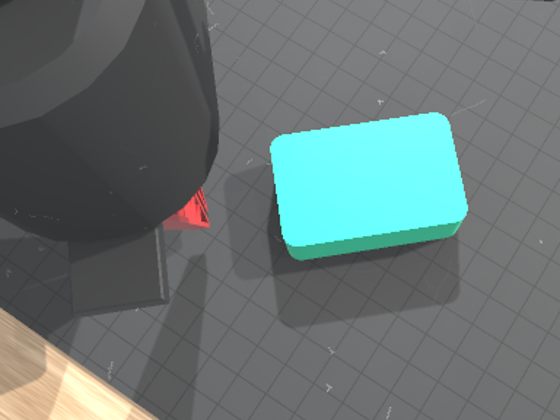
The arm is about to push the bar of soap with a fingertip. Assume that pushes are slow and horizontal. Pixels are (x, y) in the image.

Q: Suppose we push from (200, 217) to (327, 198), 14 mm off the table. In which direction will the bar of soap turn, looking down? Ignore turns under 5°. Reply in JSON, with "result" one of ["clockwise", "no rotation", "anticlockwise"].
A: {"result": "no rotation"}
